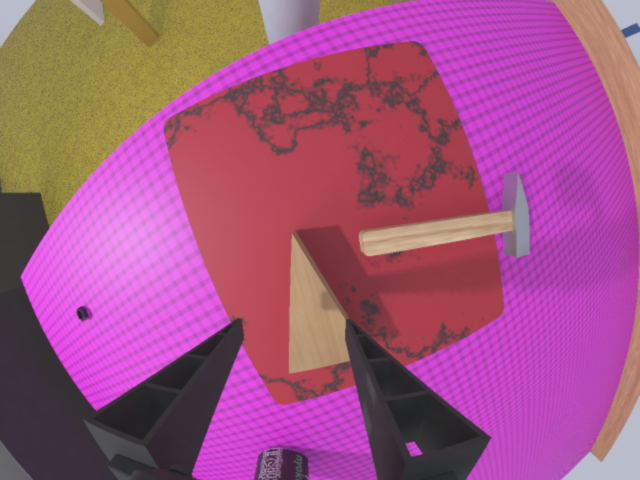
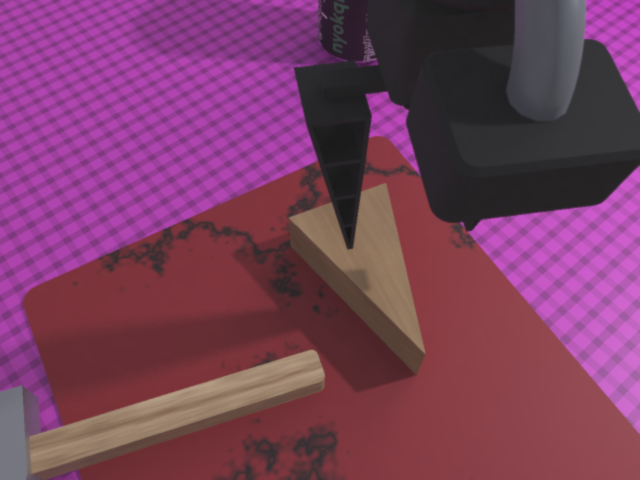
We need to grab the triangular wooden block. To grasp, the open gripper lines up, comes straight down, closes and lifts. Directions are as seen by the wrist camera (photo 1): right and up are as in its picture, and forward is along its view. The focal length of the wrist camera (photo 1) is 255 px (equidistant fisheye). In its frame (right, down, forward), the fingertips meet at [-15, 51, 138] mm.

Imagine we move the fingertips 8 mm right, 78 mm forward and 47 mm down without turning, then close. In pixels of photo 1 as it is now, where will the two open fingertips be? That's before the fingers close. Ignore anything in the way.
[279, 348] and [344, 347]

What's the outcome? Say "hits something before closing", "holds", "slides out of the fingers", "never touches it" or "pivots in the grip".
hits something before closing

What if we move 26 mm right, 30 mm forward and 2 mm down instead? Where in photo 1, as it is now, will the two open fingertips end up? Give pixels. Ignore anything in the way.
[292, 318] and [377, 315]

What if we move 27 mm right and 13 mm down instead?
[289, 350] and [389, 346]

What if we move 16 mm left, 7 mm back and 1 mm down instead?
[213, 331] and [316, 335]

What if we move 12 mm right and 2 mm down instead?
[262, 332] and [364, 331]

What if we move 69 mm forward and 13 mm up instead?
[266, 285] and [337, 285]

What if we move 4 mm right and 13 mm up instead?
[248, 307] and [352, 307]

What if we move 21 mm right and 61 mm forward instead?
[290, 304] and [363, 302]

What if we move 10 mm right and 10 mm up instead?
[258, 313] and [362, 312]
